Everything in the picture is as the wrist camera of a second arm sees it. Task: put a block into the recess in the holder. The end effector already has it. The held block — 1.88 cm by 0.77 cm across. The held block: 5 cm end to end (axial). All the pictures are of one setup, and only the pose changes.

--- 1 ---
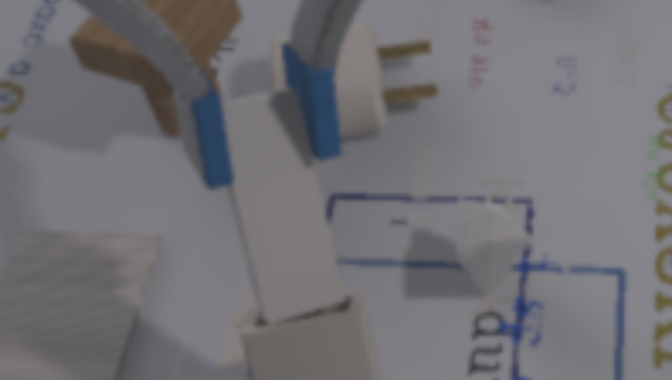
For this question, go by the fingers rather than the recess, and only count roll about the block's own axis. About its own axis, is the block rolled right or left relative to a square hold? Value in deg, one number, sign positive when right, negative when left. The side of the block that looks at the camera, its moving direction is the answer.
0.0

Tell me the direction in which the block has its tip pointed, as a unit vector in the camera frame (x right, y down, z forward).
[0.19, 0.95, 0.25]

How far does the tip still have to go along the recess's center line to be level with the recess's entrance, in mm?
0.4 mm

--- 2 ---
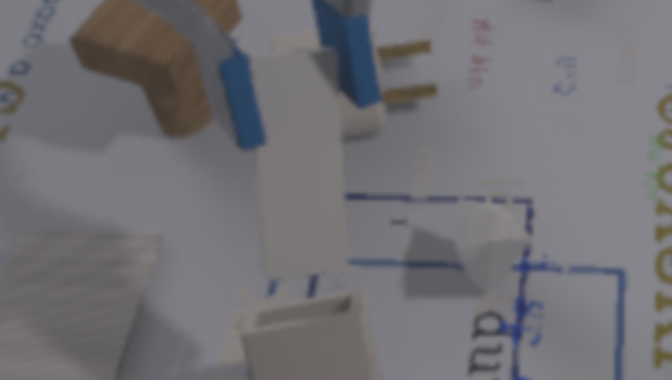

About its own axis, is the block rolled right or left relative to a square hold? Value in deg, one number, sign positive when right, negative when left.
-5.3

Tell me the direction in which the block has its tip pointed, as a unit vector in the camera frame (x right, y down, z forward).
[0.02, 0.96, 0.27]

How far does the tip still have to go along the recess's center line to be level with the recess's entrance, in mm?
9.1 mm

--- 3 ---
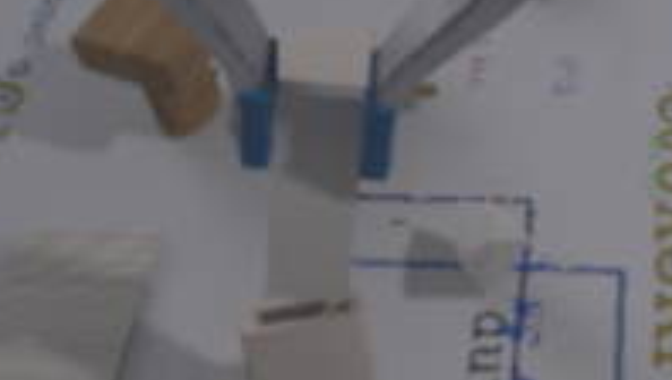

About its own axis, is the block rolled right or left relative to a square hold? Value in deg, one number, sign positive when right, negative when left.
2.0

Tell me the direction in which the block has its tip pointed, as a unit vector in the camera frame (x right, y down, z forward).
[-0.13, 0.87, 0.48]

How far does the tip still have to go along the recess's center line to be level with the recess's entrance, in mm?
4.3 mm

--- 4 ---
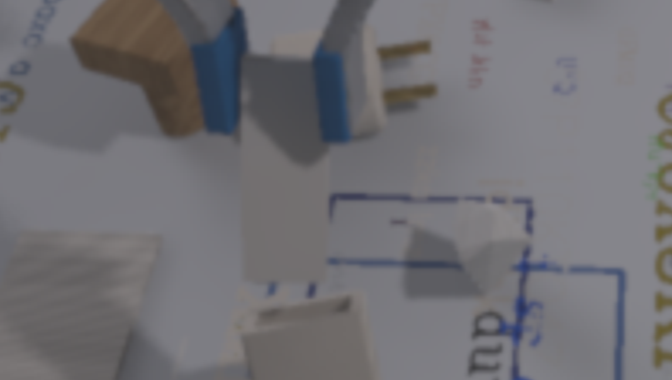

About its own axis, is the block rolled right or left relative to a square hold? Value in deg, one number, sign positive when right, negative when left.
13.0

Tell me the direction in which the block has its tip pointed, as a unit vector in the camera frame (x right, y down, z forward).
[-0.05, 0.96, 0.29]

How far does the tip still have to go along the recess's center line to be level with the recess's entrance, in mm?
9.2 mm

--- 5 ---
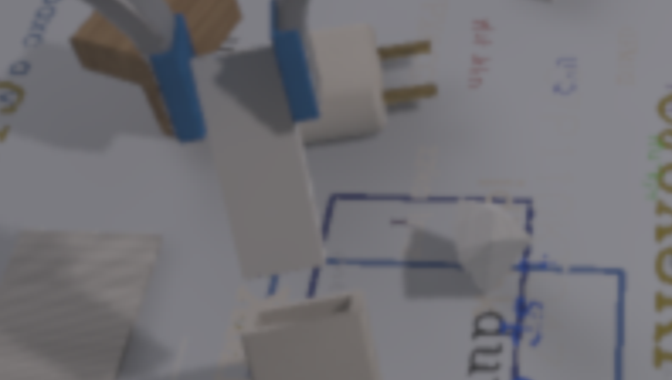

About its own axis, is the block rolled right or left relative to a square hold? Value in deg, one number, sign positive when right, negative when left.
0.0

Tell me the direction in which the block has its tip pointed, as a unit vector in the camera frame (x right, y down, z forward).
[0.17, 0.94, 0.29]

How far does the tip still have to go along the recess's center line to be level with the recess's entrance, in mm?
11.0 mm

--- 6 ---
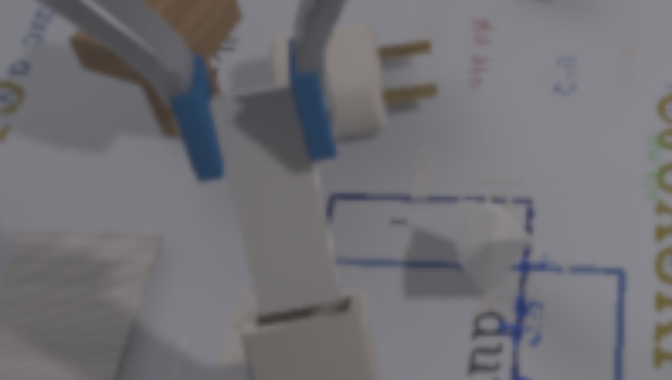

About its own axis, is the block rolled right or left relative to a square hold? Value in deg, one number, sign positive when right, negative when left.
0.0

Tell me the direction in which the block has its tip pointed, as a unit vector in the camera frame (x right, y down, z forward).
[0.17, 0.94, 0.29]

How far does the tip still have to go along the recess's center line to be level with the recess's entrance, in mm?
1.9 mm

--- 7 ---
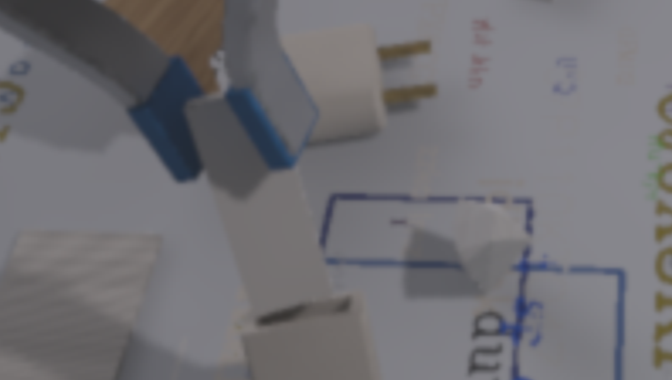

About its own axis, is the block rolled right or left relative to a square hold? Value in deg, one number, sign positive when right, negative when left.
31.3

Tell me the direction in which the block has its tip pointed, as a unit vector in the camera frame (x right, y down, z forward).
[0.23, 0.91, 0.35]

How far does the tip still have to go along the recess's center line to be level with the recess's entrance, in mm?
2.9 mm

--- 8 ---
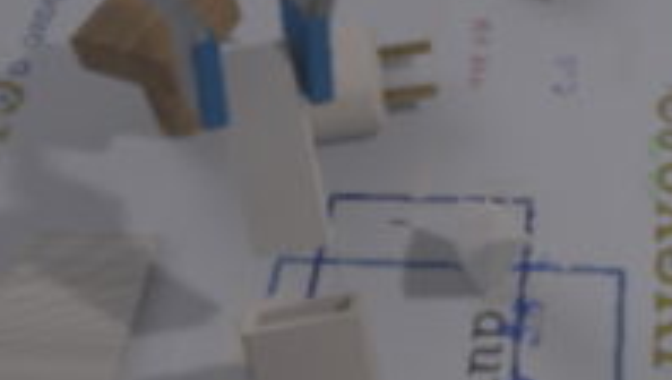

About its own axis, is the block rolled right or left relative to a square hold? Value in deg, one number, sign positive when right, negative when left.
-23.4

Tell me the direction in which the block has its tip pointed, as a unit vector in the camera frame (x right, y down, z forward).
[0.17, 0.94, 0.29]

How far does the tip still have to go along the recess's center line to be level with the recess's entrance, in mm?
10.5 mm
